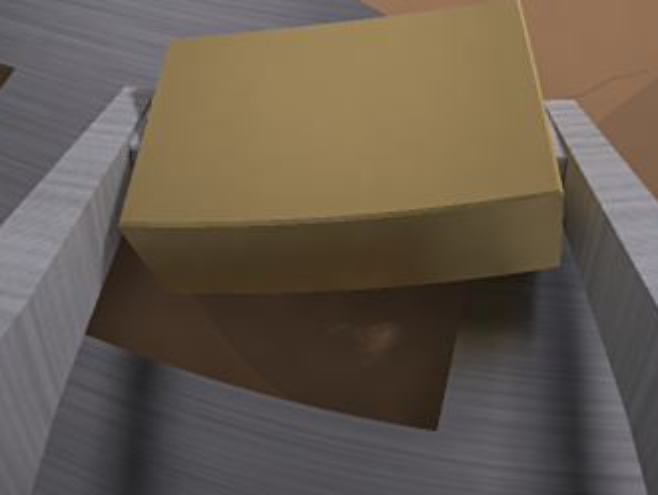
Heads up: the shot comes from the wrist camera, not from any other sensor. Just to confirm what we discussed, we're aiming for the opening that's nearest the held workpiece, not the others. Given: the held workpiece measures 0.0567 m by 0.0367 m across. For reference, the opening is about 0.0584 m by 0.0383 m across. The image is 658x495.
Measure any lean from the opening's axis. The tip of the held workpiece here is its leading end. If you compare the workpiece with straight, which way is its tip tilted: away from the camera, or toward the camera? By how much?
Toward the camera, 3 degrees
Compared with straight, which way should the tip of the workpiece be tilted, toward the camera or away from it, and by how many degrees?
Away from the camera, 3°
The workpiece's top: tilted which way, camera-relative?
Away from the camera.
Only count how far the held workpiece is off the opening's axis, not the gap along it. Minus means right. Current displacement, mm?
-15 mm
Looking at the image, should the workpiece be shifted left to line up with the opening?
Yes
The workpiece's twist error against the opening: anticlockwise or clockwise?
The twist error is anticlockwise.
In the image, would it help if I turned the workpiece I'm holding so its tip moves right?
No
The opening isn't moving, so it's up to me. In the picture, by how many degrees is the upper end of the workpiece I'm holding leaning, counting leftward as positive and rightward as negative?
9°
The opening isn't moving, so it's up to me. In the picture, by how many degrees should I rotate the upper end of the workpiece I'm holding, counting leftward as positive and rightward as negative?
-9°
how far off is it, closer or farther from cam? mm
farther, 11 mm
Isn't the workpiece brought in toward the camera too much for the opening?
No
